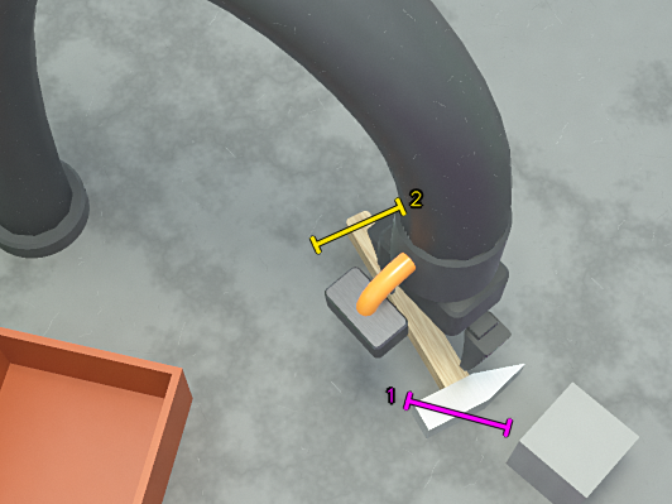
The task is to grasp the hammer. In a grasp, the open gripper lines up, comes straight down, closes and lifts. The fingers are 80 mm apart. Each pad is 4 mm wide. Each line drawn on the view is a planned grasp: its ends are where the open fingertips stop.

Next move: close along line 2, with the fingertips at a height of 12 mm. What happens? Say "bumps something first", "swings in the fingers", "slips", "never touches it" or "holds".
swings in the fingers
